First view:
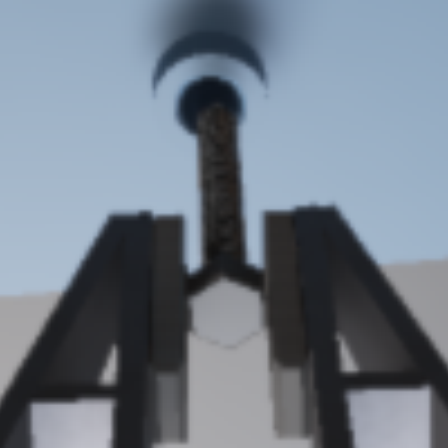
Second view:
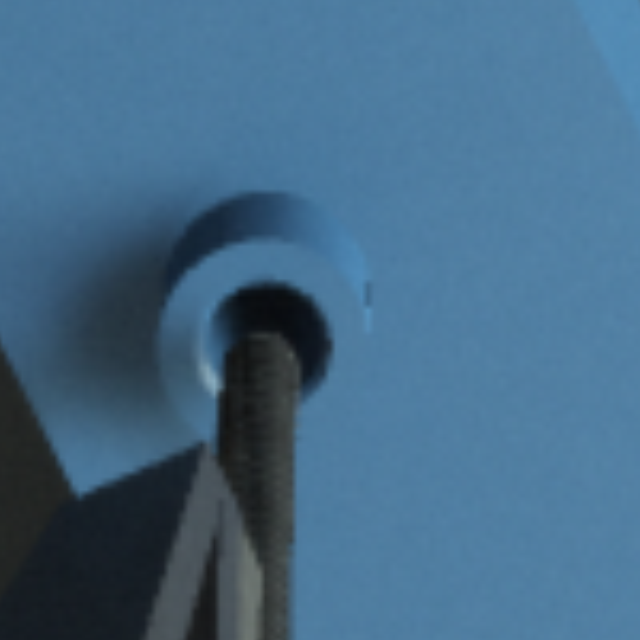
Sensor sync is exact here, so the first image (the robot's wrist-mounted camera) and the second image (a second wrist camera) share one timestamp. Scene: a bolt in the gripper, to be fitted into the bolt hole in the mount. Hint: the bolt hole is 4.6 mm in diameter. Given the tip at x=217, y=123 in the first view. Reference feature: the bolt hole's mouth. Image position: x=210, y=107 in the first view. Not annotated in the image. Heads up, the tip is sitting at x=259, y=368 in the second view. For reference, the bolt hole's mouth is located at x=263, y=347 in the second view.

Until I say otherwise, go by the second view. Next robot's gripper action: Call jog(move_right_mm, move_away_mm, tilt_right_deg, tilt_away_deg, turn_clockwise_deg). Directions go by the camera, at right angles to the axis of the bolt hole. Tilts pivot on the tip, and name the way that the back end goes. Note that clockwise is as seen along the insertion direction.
jog(0.1, 0.4, 0, 0, 0)
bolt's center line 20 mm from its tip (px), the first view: x=225, y=286
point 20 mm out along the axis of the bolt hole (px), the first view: x=215, y=265
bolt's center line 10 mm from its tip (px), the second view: x=250, y=531
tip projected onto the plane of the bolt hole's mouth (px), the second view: x=261, y=336
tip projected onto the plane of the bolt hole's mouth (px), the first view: x=216, y=107
